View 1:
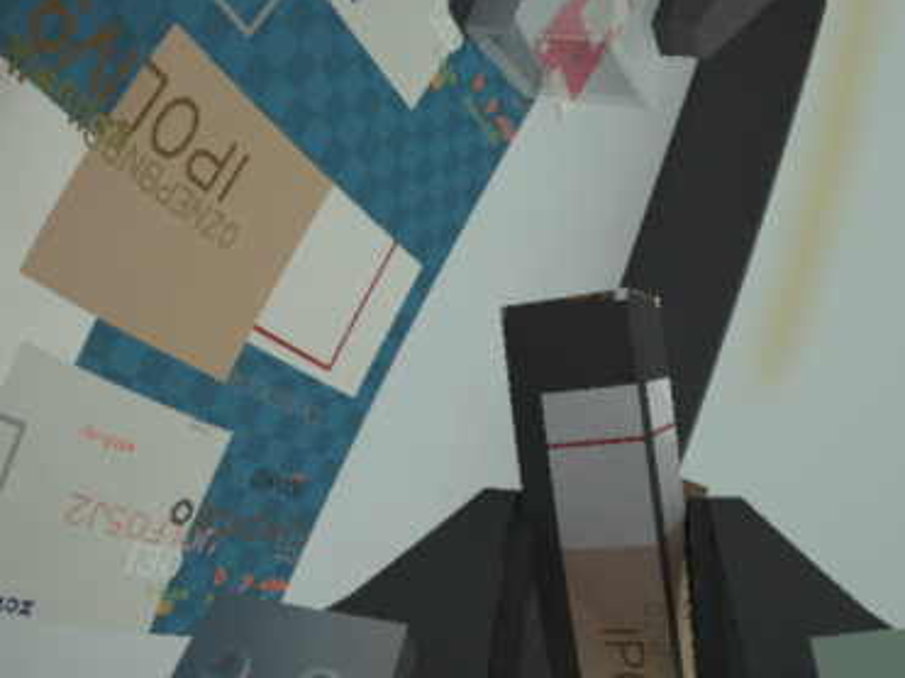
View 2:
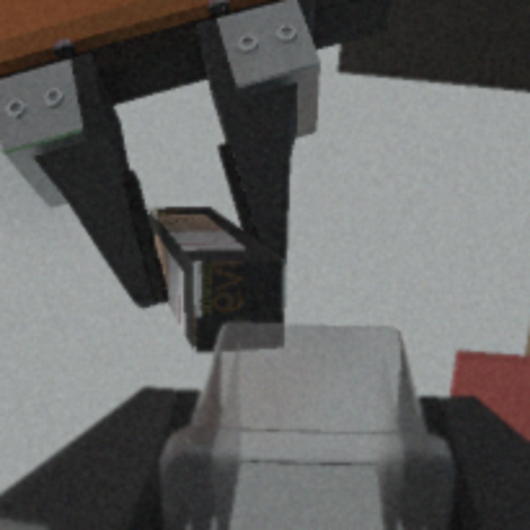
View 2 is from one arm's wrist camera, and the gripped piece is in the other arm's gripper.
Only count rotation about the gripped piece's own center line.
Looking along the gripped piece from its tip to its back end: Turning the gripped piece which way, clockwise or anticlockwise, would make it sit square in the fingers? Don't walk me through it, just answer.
anticlockwise
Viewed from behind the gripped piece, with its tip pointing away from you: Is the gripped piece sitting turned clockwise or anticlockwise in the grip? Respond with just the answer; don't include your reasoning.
anticlockwise
